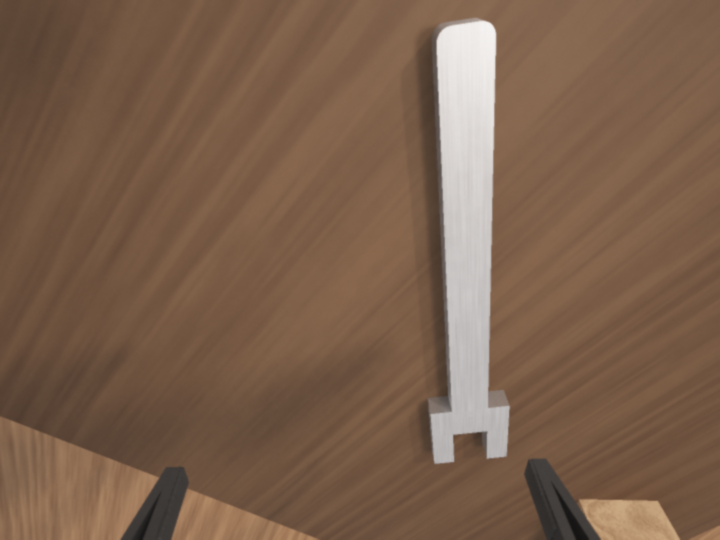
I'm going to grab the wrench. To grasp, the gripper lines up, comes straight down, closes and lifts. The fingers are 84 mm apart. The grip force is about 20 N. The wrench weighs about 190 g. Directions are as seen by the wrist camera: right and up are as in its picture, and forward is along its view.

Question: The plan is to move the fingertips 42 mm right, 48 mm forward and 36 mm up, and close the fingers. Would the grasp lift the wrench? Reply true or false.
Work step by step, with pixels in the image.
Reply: Open fingertips: (356, 311) and (595, 307)
Their height above the table: 5 mm
Way in: clear.
The fingers overlap it by 3 mm from their tips.
Width at the pads: 14 mm
Once gripped, the pads press on it about 5° from head-on.
Weight: about 190 g
Center of mass: (466, 316), 4 mm horizontally from the middle of where it's gripped
The pads can hold that.
Answer: true

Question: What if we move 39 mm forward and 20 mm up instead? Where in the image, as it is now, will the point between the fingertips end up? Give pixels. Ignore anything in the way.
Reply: (357, 358)

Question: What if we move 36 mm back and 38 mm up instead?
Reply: (355, 335)

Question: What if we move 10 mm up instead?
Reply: (357, 430)

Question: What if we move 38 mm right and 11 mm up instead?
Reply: (511, 426)
